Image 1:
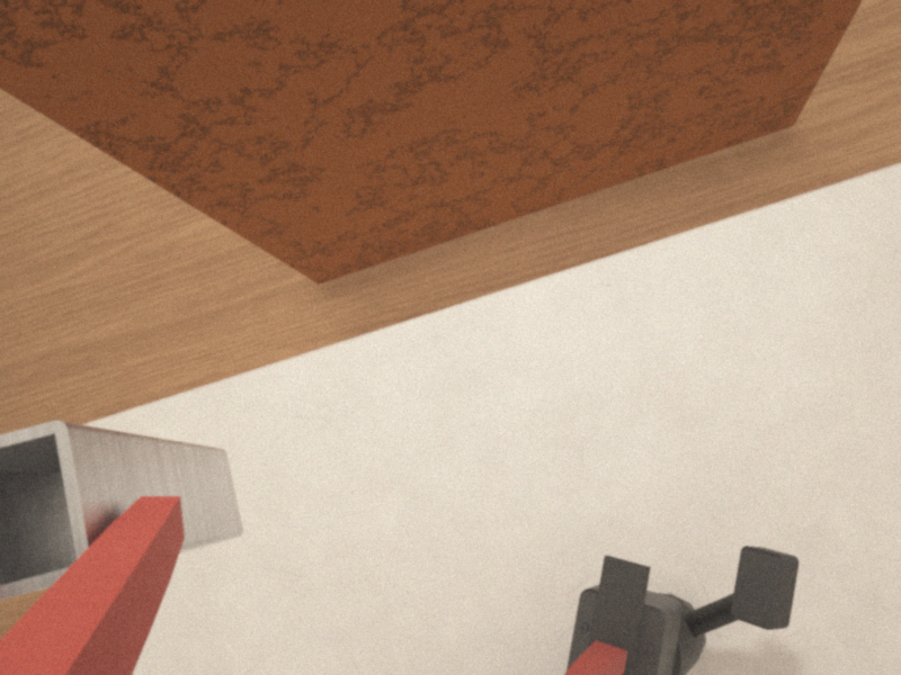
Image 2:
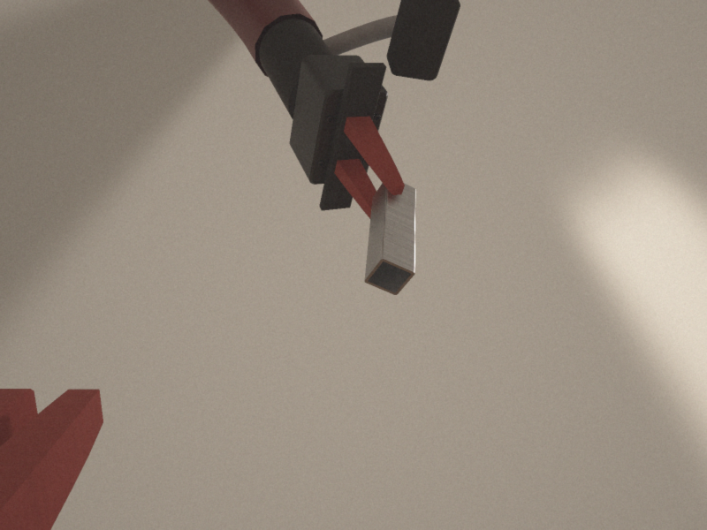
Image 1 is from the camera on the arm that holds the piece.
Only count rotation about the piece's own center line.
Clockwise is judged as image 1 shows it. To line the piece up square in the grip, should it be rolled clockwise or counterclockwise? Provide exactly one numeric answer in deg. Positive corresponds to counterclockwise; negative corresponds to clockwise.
-16

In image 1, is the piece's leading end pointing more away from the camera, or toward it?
Away

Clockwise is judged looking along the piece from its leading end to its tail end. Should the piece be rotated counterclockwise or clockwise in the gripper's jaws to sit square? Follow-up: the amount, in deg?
Counterclockwise, 16 degrees

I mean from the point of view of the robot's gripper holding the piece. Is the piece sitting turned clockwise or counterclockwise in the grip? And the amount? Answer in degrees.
Counterclockwise, 16 degrees
